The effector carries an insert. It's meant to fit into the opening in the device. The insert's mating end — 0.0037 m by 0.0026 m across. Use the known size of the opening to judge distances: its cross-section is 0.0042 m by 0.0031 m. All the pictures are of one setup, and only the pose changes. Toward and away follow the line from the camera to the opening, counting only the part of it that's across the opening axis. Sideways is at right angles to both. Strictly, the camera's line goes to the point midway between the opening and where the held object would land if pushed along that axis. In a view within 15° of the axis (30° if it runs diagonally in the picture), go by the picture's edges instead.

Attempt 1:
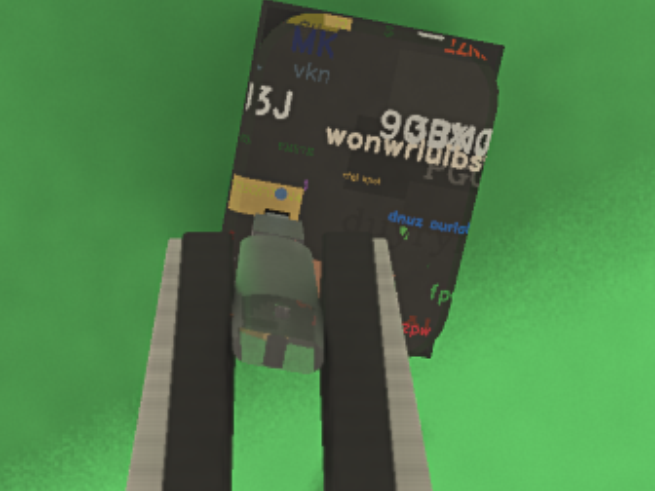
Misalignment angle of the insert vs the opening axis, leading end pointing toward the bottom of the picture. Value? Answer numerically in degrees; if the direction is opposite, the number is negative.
0

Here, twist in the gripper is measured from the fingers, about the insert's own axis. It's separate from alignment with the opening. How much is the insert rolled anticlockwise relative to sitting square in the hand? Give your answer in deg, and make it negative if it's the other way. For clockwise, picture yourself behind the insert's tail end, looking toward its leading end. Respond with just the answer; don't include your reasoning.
-11
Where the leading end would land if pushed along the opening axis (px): [275, 220]

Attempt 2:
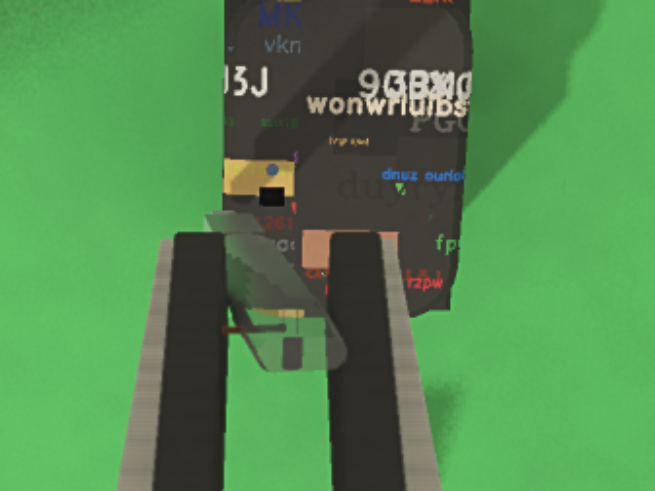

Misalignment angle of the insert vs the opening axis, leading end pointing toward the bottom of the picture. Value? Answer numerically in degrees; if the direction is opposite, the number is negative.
-1

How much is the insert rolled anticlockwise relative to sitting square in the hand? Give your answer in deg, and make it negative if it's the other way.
0
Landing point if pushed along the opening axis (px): [223, 214]

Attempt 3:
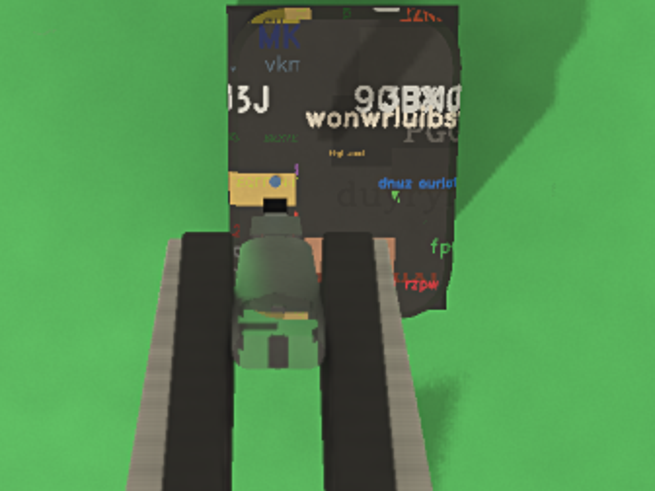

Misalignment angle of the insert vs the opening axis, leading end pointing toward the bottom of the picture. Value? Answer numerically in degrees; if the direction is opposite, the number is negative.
0

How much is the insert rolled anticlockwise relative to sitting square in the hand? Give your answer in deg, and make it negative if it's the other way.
0
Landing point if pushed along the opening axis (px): [275, 206]

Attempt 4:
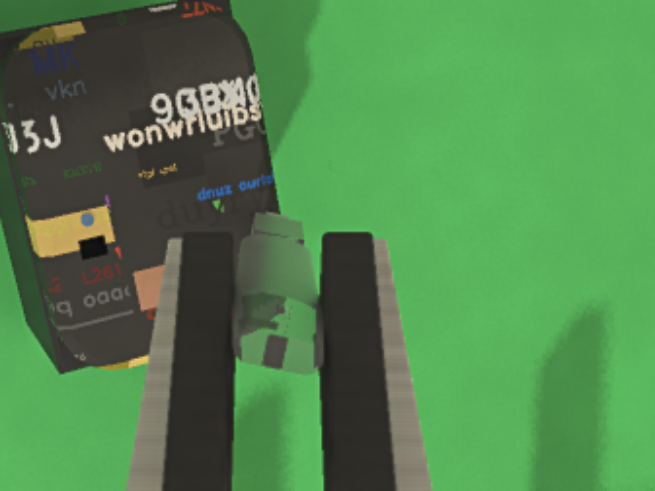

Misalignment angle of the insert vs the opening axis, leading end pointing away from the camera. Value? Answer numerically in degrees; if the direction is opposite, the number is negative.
16

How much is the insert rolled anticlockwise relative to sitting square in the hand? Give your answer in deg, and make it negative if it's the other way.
-12
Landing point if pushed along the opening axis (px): [273, 220]

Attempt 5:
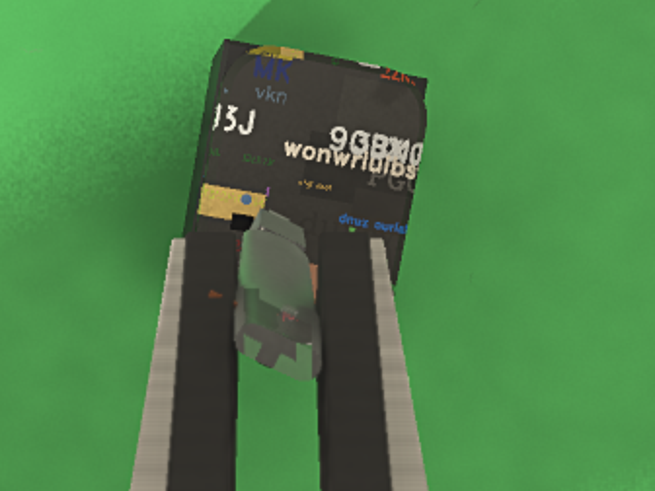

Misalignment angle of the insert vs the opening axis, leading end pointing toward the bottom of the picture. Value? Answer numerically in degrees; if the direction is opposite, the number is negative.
-8

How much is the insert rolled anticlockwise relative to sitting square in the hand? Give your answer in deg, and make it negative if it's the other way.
-26
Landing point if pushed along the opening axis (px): [258, 215]

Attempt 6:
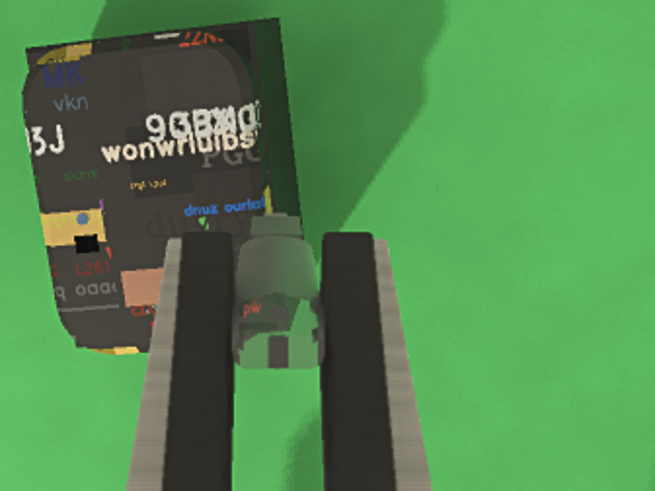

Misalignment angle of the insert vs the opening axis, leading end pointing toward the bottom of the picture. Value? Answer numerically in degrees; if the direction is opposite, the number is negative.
0

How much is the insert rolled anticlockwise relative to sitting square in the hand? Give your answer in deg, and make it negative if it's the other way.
0
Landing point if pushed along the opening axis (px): [280, 213]

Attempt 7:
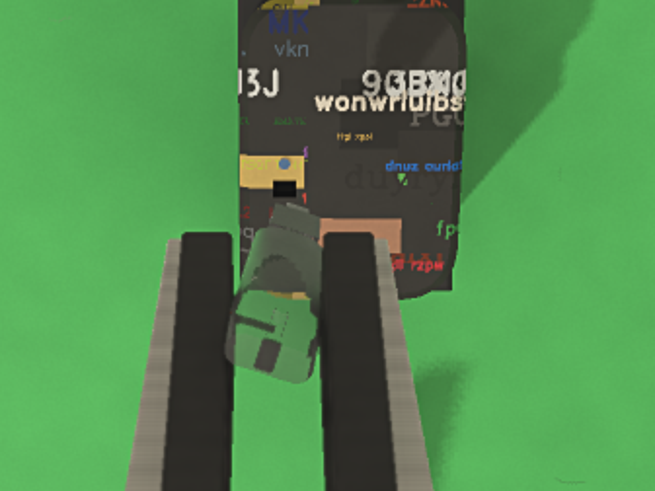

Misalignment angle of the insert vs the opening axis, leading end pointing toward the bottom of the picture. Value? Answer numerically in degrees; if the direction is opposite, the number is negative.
-1

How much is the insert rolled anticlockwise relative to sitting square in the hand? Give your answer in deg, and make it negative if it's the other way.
-17
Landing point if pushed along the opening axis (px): [294, 193]

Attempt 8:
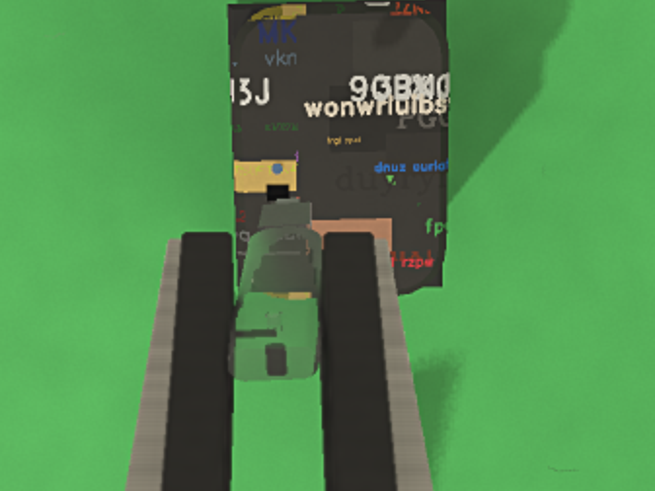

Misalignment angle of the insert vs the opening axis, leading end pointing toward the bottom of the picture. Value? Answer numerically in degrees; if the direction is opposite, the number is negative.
-3

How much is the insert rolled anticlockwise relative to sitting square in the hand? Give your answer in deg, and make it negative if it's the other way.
4
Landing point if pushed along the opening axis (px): [286, 181]
